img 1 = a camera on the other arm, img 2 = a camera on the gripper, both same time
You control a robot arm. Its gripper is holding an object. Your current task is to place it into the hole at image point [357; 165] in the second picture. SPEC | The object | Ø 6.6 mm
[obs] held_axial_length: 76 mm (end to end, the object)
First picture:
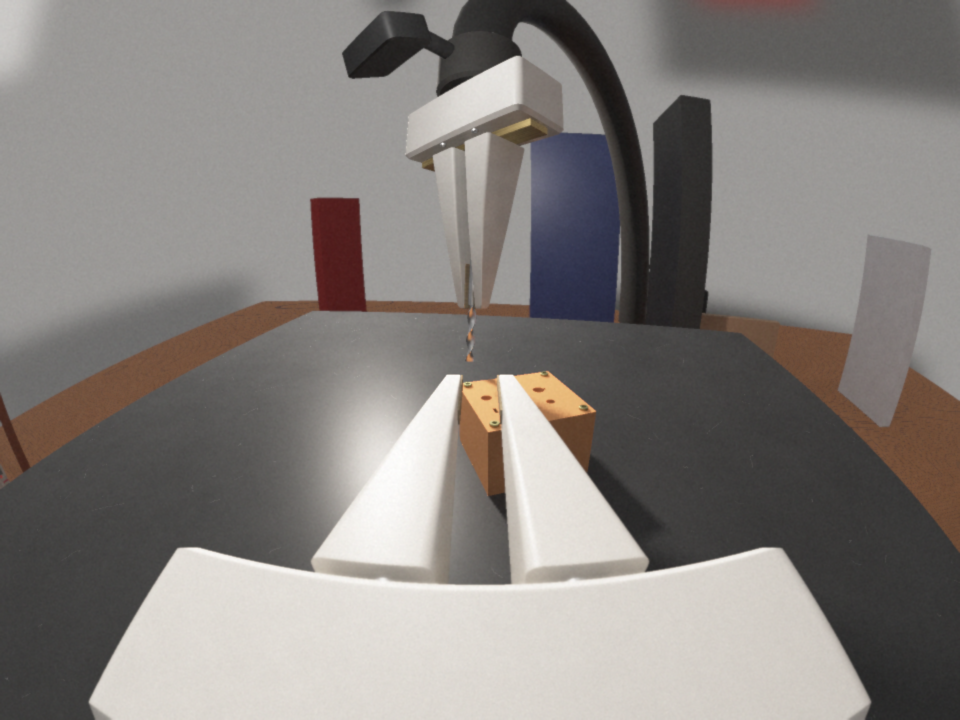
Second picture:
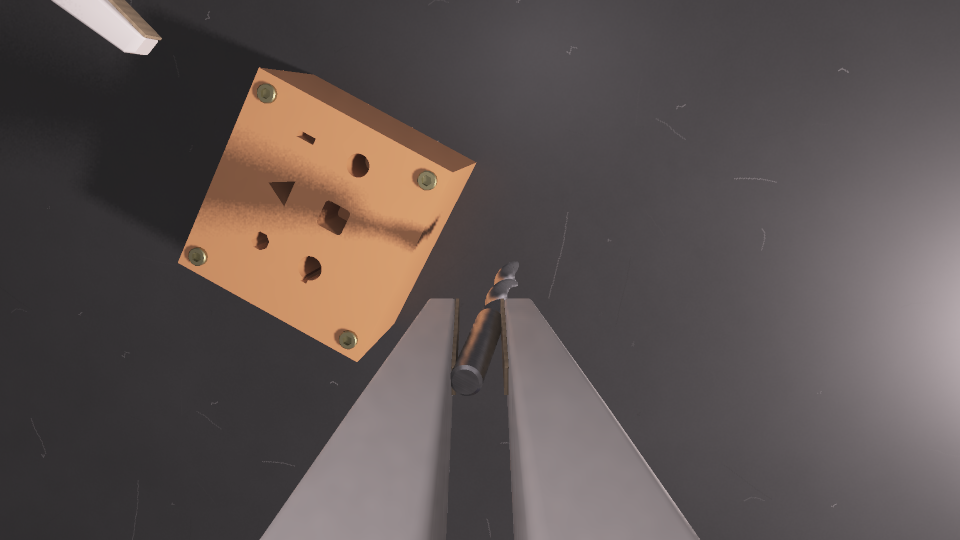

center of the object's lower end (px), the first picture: (469, 361)
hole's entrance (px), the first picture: (486, 397)
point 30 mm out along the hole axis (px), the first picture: (486, 352)
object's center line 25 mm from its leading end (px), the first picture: (471, 328)
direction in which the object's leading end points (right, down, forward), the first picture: [-0.06, 0.95, 0.30]
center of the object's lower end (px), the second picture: (511, 270)
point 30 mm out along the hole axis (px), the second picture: (322, 173)
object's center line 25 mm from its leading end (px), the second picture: (499, 298)
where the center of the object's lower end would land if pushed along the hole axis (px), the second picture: (512, 267)
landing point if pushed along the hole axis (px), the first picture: (469, 365)

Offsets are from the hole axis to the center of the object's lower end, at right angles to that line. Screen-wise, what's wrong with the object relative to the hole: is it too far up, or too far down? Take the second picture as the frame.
It's too far down on the screen.

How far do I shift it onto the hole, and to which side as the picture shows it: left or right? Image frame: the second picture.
46.1 mm to the left

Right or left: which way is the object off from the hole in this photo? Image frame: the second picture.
It's off to the right.

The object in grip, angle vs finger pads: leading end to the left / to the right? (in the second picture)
right

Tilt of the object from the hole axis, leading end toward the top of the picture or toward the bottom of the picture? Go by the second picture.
up

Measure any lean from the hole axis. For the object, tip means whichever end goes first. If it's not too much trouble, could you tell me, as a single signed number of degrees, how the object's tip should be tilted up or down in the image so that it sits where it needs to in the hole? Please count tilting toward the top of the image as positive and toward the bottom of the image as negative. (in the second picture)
-5°
